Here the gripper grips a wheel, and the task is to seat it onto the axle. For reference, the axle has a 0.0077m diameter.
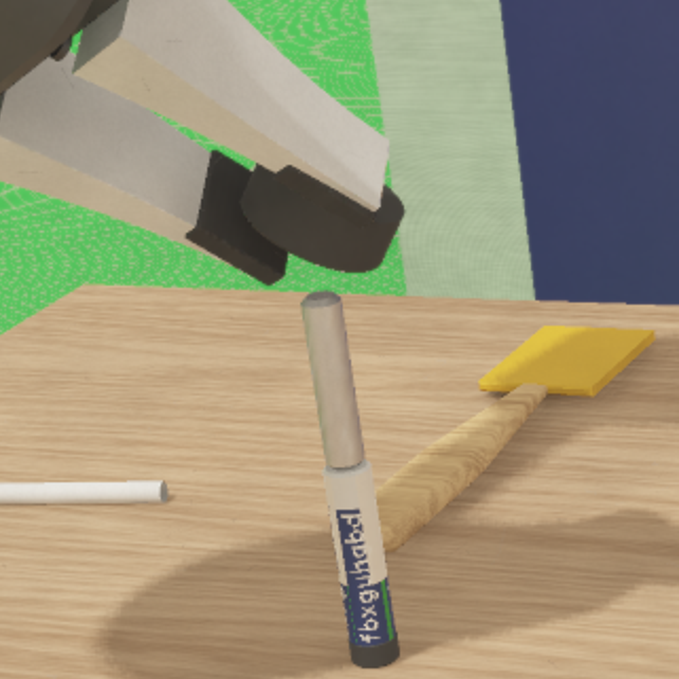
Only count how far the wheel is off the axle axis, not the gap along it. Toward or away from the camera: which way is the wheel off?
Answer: Away from the camera

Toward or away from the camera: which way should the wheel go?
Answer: Toward the camera

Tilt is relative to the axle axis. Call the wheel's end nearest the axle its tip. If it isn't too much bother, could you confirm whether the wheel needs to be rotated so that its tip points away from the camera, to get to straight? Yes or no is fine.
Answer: No

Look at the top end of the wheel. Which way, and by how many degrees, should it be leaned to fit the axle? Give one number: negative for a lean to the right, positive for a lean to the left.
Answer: +30.9°
